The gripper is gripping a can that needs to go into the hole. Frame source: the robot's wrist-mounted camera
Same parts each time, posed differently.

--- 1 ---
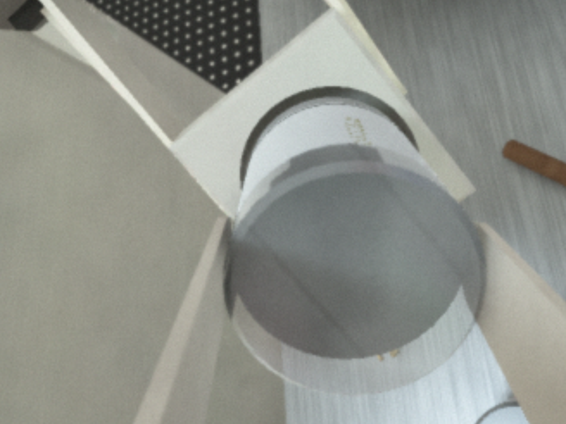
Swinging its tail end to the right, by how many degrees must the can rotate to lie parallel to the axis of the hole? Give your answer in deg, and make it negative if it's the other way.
0
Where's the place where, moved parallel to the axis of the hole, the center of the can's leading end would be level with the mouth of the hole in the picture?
[330, 176]
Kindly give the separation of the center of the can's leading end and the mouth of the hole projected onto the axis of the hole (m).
0.001

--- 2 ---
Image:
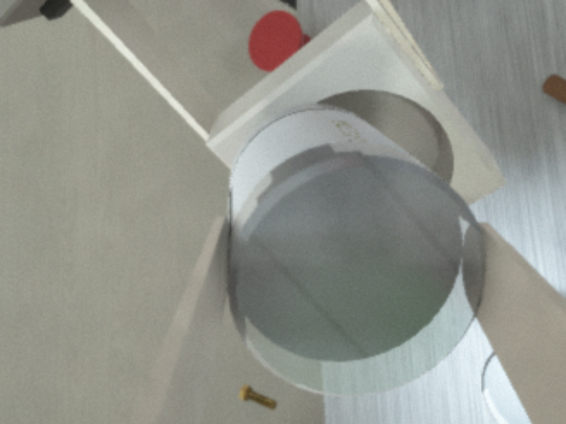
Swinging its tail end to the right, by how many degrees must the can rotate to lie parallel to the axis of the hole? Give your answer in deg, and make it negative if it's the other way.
-10
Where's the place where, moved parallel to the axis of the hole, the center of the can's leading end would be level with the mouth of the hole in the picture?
[312, 171]
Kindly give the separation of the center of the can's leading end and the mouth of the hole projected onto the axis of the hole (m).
0.009

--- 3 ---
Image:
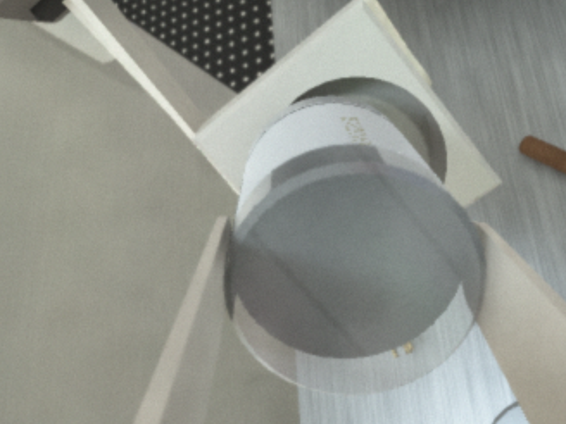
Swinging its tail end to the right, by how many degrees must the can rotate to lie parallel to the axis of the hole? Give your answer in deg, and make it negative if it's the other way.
-1
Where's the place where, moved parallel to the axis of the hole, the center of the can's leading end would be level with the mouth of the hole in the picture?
[327, 175]
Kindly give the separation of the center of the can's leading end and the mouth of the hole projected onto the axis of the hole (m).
0.001

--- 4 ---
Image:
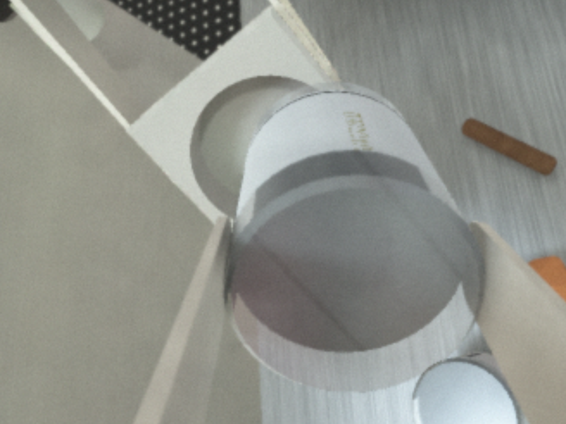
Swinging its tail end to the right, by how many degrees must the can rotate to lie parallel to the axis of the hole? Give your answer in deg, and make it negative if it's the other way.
0
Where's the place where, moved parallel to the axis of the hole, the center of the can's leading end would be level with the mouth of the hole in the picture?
[326, 139]
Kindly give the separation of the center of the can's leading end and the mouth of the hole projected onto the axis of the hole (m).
0.025

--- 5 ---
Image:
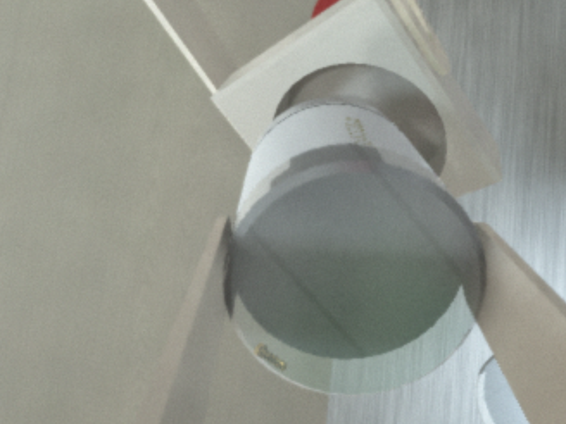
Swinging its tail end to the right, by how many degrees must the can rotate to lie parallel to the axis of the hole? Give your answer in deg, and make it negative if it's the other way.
-10
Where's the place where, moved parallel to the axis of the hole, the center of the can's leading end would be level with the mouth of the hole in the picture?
[338, 155]
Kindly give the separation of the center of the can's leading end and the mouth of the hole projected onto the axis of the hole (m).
0.016

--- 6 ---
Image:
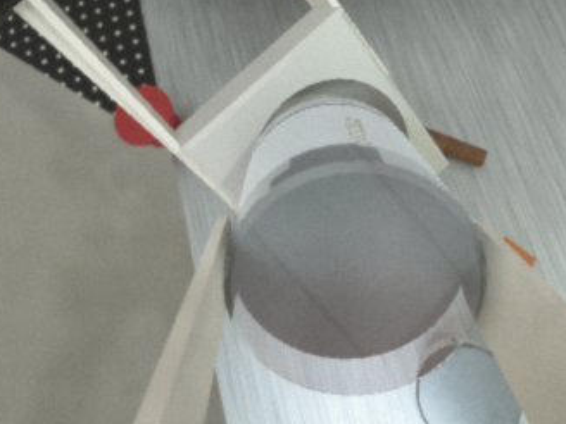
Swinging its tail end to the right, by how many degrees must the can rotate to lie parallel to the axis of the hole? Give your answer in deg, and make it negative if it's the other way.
18
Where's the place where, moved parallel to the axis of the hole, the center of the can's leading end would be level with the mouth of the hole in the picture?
[315, 164]
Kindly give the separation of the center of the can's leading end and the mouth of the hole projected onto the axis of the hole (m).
0.016

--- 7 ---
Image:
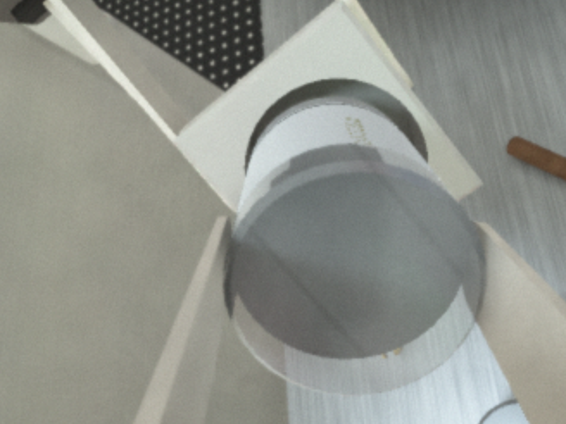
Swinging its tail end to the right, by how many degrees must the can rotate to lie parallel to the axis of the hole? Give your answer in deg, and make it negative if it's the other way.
0
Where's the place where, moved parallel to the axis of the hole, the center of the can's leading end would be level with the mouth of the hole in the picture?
[330, 177]
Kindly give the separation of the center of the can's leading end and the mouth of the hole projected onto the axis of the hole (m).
0.000

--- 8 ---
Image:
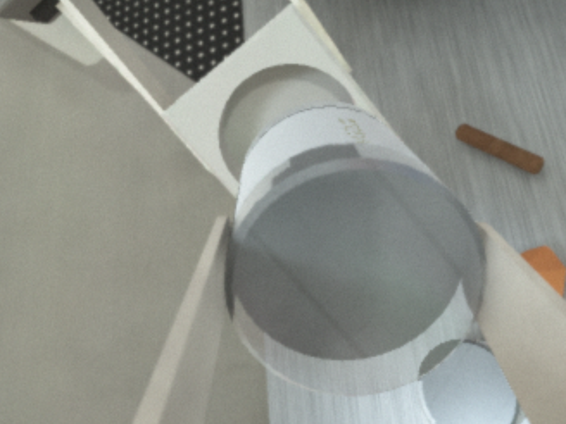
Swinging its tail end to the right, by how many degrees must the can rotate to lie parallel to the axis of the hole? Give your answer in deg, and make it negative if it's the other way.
-1
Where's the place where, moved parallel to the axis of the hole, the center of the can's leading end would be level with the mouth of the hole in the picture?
[314, 143]
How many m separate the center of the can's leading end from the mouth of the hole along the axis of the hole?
Unclear when looking along the axis: roughly 0.049 to 0.075 m. A side view would settle it.
